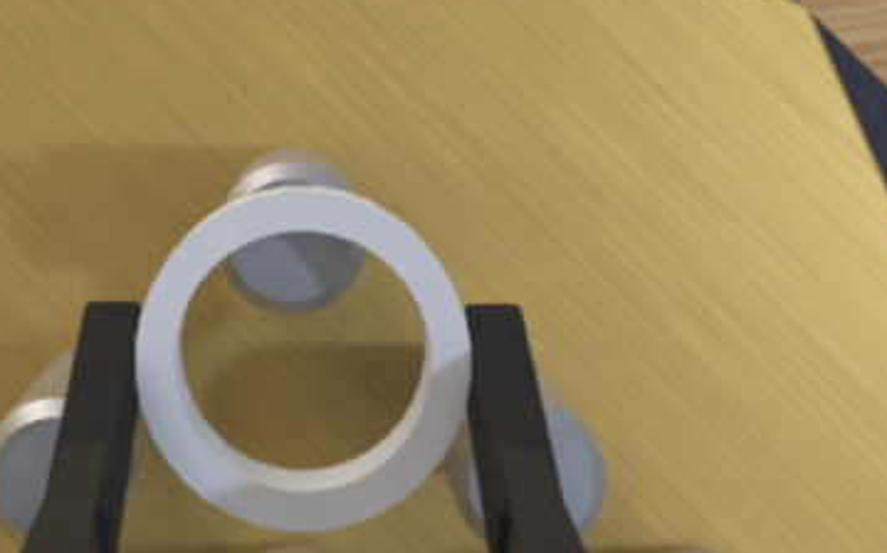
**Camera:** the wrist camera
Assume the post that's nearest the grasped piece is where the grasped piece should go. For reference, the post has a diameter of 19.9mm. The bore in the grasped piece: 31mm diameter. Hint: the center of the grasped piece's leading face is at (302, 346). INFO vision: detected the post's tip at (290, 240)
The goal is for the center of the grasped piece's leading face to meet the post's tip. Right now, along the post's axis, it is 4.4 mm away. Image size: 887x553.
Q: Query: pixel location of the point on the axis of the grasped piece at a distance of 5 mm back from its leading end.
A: (302, 353)
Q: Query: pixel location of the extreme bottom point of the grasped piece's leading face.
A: (302, 508)
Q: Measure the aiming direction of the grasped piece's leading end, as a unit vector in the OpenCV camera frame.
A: [0.03, 0.07, 1.00]
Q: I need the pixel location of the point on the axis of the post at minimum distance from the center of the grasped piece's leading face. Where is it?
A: (290, 243)
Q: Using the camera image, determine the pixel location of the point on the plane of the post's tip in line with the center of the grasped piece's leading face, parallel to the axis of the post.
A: (302, 340)
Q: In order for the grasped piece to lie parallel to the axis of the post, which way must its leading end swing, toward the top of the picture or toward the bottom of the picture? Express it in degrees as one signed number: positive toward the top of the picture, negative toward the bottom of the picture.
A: 0
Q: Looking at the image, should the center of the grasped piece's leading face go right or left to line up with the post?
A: left
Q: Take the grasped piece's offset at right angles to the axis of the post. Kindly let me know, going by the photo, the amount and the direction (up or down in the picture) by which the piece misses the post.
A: Down, 12.8 mm
